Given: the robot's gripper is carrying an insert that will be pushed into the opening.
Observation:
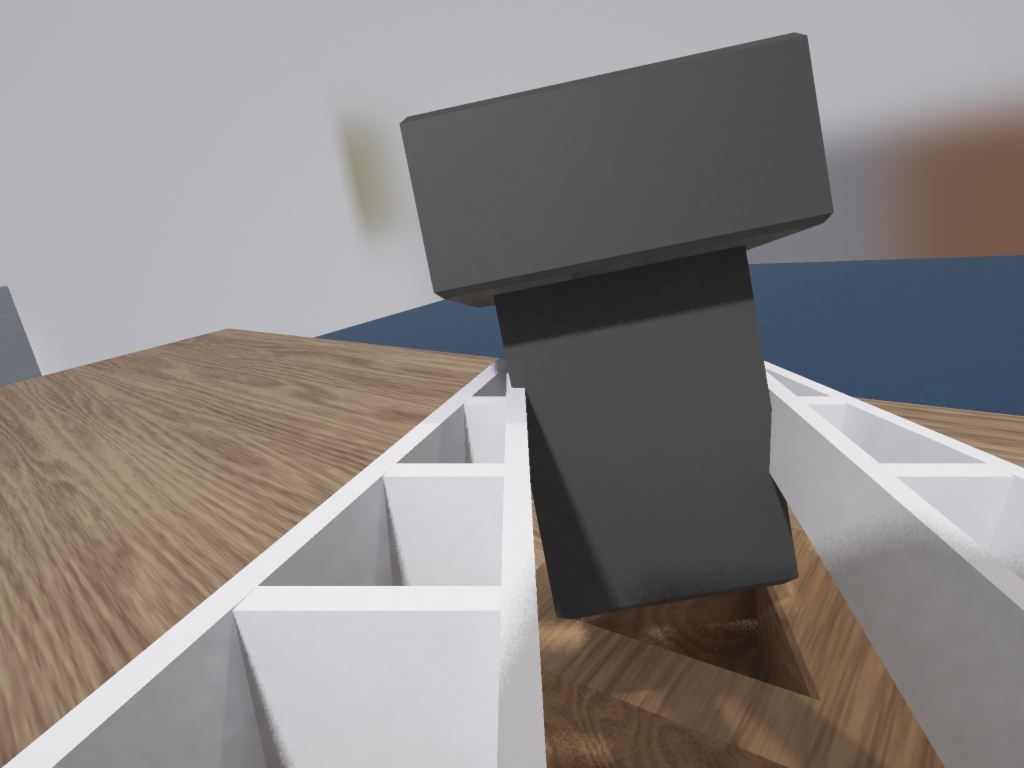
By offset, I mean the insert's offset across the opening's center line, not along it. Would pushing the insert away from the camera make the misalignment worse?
No
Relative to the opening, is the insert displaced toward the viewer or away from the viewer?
Toward the viewer
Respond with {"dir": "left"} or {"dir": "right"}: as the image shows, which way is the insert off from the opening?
{"dir": "left"}
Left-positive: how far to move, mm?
-7.5 mm
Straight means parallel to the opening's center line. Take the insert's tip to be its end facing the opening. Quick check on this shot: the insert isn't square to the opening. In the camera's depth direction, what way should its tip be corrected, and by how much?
Away from the camera, 11.0°
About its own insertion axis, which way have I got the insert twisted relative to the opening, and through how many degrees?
Counterclockwise, through 37.1 degrees.
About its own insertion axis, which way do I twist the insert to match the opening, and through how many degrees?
Clockwise, through 37.1 degrees.
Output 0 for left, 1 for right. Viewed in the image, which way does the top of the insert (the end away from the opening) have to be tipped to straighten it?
1
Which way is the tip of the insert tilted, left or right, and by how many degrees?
Right, 4.3 degrees
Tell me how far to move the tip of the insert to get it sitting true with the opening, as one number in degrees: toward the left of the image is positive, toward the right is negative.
4.3°
